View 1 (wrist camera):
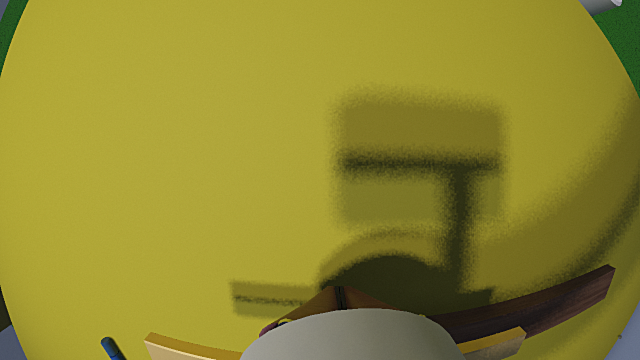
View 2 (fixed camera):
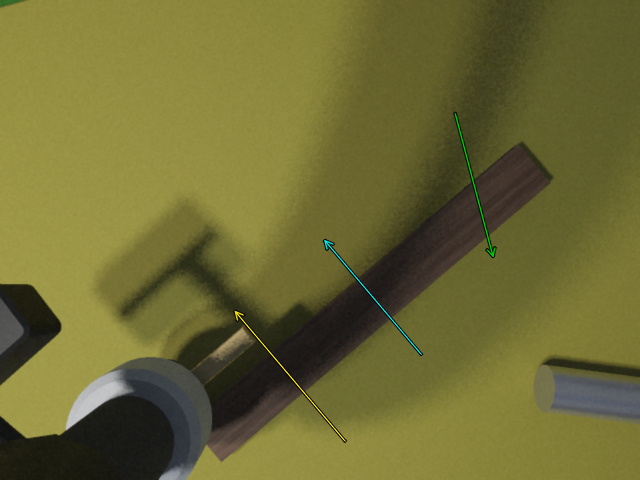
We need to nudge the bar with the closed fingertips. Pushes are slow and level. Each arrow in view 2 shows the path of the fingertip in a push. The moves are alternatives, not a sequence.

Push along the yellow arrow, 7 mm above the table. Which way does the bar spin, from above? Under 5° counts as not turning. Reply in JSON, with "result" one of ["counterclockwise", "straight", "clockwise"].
{"result": "clockwise"}

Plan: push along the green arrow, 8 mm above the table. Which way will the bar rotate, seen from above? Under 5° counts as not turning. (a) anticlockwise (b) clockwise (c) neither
b
